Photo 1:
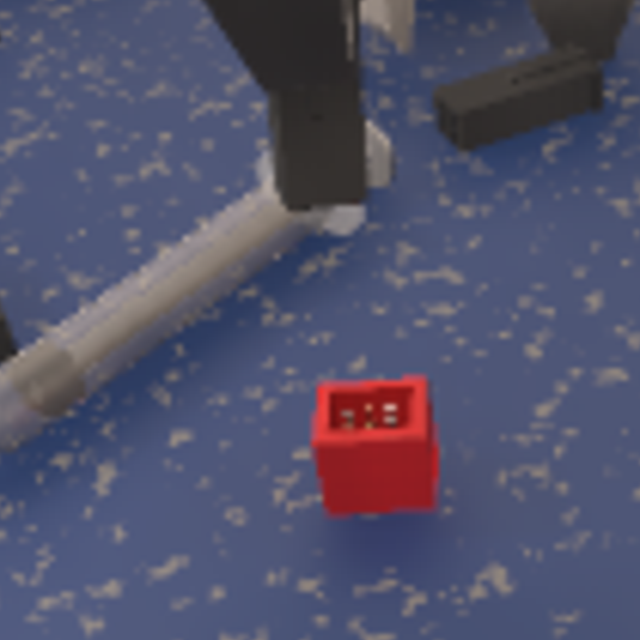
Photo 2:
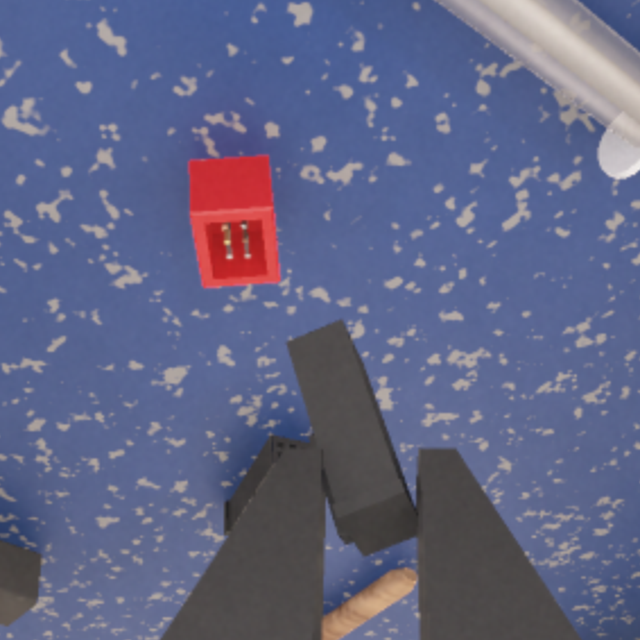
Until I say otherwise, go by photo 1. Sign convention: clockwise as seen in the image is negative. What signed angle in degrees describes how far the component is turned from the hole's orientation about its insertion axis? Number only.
17
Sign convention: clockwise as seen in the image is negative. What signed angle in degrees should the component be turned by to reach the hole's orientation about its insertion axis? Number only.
-17
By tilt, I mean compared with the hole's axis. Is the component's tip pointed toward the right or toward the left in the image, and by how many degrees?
Toward the left, 6°
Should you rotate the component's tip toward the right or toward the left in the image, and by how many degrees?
Toward the right, 6°
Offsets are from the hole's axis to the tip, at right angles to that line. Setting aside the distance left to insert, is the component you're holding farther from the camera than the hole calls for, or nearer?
Farther
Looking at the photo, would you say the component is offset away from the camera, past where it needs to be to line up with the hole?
Yes
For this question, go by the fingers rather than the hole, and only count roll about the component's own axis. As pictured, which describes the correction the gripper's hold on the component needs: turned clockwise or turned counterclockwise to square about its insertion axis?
It needs to be turned clockwise.
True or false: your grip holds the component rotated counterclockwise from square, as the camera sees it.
True
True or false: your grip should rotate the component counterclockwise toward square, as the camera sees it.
False
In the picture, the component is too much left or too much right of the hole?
Too much left
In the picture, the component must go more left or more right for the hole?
More right
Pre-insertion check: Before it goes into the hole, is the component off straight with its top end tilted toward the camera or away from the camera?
Its top end is tilted 8° away from the camera.
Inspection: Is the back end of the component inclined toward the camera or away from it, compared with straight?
The back end is inclined 8° away from the camera.
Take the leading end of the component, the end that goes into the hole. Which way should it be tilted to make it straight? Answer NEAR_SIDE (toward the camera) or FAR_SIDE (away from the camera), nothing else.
FAR_SIDE
